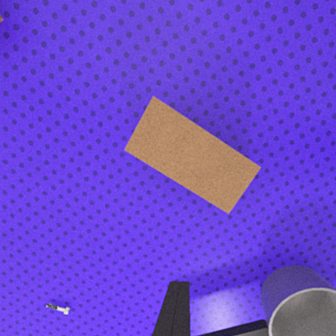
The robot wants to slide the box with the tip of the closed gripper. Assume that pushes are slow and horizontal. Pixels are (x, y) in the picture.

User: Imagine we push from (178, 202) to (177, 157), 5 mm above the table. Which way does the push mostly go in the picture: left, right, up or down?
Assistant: up

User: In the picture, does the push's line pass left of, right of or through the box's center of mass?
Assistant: Left of it

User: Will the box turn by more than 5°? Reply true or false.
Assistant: true
